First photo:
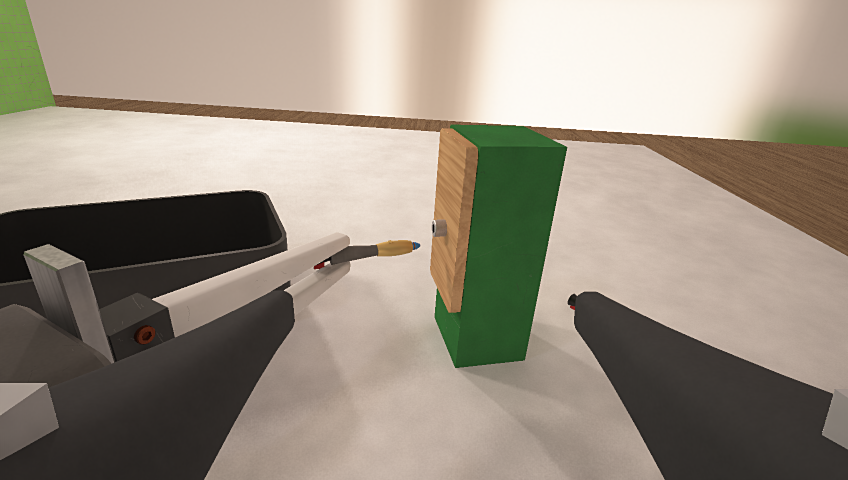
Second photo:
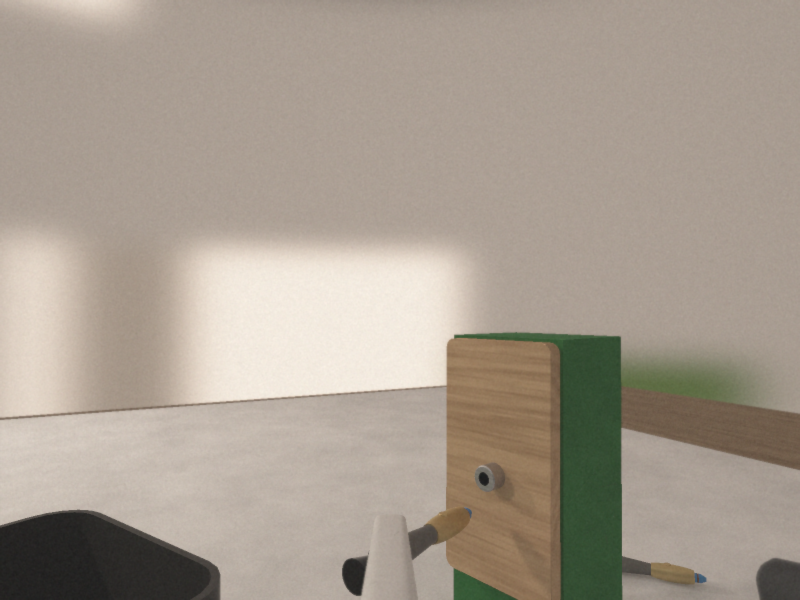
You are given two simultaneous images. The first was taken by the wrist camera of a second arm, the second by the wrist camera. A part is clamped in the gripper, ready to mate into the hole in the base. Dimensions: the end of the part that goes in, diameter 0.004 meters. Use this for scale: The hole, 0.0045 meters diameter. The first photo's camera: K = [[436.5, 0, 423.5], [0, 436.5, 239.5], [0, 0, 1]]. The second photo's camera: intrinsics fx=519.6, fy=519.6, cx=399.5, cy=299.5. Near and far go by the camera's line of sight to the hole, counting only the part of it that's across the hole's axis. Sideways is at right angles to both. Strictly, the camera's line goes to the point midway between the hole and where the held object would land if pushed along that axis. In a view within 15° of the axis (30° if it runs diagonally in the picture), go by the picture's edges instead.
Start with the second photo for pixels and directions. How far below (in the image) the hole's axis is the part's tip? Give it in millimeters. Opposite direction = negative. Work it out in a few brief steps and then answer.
Tip at (469, 511), hole at (483, 478)
Gap along the axis ≈ 6.5 mm
Pushed straight in, it lands at (482, 506)
Its miss has a component of 25.7 px down in the image
Scale that way ≈ 3.16 px/mm
Offset = 25.7 / 3.16 = 8.1 mm
=> 8.1
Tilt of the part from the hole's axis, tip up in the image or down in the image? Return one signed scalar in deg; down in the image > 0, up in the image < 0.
-4
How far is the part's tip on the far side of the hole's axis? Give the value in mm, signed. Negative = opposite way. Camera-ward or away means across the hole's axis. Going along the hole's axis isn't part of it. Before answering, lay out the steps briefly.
The second photo: tip at (469, 511), hole at (483, 478)
The first photo: tip at (419, 245), hole at (433, 228)
Let g be the gap along the axis, d the offset away from the second photo's camera, and s the offset downward in the second photo
s ≈ 8.1 mm
In the second photo it looks 8.1 mm out along the axis: 0.67 g + 0.74 d - 0.02 s = 8.1
In the first photo it looks 7.5 mm out along the axis: 0.97 g + 0.24 d - 0.02 s = 7.5
Solving: g = 6.6 mm, d = 5.2 mm
=> 5.2
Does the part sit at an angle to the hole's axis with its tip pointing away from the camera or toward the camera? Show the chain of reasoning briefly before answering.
Tip at (469, 511)
50 mm back along its center line: (371, 567)
If it were straight, that would be at (348, 559)
The difference has a component of 17.9 px toward the camera
At about 2.15 px/mm, that's 17.9 / 2.15 = 8.3 mm
Its back end leans asin(8.3 / 50) = 10° that way, so its tip points away from the camera
=> Away
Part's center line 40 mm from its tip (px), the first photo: (343, 254)
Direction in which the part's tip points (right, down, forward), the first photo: [0.92, -0.10, 0.38]
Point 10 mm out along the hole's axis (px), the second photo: (464, 485)
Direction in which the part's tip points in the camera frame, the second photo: [0.61, 0.04, 0.79]
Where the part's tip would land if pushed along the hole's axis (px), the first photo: (431, 244)
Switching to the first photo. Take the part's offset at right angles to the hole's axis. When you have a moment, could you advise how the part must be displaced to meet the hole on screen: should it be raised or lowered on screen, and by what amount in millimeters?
Raised, 8.4 mm
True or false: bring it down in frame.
False
